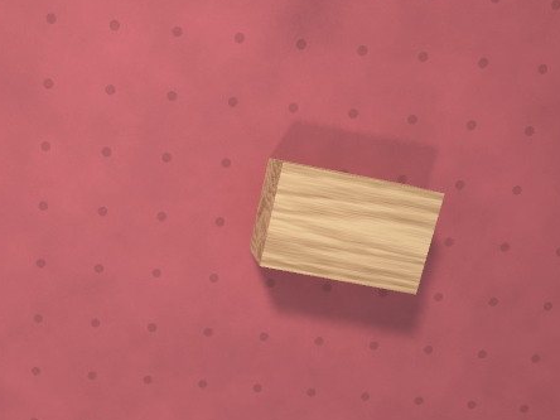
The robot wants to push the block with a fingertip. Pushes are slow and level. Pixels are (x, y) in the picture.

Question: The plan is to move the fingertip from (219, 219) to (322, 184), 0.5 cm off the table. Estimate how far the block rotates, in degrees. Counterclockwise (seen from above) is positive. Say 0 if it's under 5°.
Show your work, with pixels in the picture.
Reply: In the picture, it goes mostly right.
The center of mass is at (339, 223). Projected to the push's height, it's at (331, 218).
The push's line passes above the center of mass.
Pushing right, above the center of mass, turns it clockwise.
Answer: -20
